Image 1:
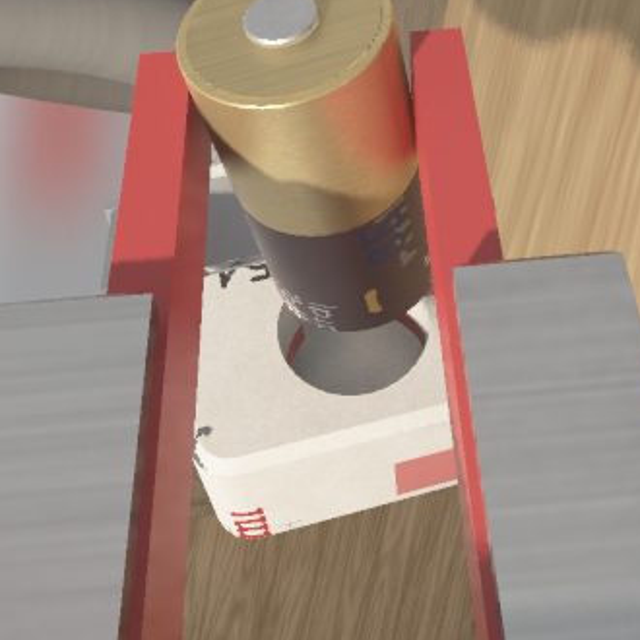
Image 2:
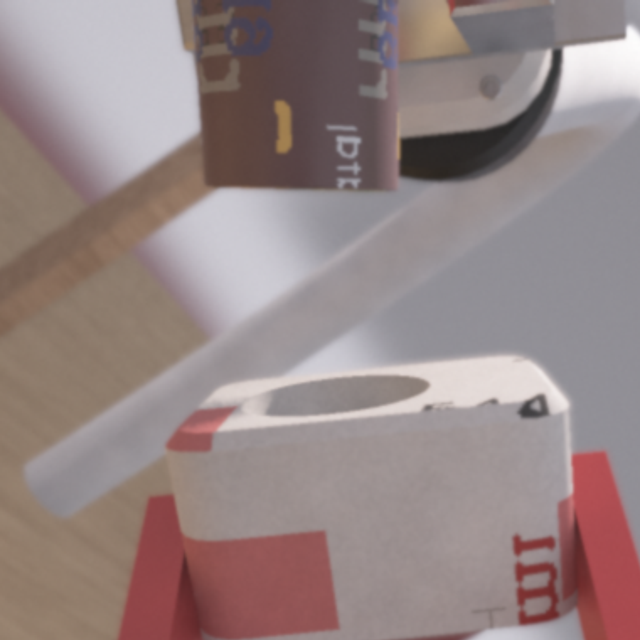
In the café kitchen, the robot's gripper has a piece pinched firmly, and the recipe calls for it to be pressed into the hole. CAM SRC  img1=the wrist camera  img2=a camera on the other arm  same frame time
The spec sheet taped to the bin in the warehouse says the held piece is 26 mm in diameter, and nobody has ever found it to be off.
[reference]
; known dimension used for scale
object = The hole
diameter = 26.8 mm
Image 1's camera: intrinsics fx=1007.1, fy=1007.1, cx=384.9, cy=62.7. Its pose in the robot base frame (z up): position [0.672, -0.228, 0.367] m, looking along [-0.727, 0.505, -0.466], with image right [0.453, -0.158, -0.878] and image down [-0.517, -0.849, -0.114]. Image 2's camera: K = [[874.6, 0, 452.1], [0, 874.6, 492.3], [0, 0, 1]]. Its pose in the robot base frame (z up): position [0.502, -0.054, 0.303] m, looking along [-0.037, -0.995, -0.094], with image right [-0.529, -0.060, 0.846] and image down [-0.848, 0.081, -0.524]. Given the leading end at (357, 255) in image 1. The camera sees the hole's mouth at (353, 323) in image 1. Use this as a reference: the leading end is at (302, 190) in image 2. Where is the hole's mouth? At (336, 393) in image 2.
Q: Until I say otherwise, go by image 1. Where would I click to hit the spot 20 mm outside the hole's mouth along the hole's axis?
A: (345, 259)
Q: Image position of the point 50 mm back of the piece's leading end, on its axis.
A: (282, 22)
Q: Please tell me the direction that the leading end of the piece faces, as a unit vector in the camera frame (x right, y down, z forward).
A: [0.15, 0.68, 0.71]
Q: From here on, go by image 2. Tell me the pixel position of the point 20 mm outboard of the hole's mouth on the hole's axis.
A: (316, 247)
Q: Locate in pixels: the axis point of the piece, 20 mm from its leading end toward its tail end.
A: (297, 26)
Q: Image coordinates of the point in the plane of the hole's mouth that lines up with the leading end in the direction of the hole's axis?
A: (329, 388)
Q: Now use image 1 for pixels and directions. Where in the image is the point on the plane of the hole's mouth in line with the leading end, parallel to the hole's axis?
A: (367, 344)
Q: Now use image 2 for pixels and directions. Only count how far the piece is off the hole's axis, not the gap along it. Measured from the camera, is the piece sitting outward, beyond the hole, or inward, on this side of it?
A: Outward
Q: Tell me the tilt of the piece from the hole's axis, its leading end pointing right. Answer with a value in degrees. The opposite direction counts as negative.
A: -6
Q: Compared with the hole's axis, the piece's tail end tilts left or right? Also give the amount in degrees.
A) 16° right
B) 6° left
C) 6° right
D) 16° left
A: C
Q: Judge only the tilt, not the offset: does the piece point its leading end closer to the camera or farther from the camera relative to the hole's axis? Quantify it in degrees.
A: Farther, 2°
